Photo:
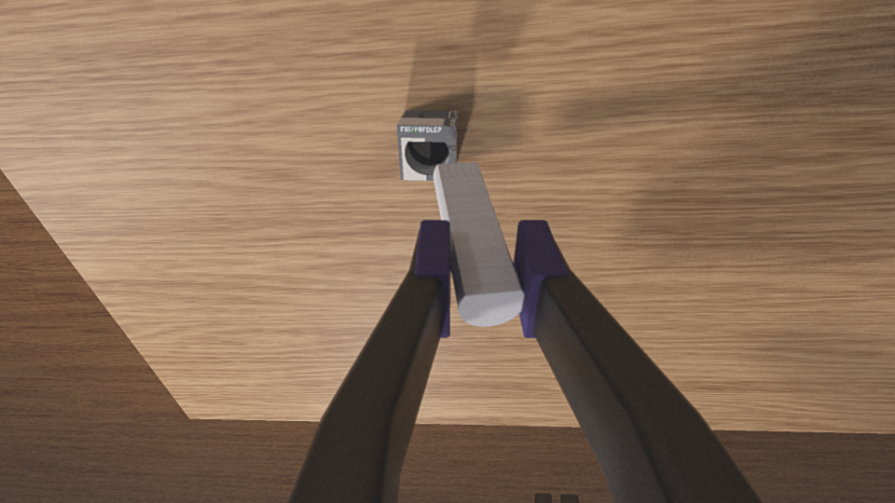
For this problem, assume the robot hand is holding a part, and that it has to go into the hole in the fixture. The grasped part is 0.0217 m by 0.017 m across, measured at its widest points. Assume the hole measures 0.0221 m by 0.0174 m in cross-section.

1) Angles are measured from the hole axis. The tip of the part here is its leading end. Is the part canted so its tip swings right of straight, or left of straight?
Left
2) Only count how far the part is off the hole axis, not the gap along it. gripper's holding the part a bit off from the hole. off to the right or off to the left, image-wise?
to the right
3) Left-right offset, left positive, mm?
-15.9 mm
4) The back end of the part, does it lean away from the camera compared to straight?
Yes
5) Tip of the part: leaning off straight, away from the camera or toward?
Toward
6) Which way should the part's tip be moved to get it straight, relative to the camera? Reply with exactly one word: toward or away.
away
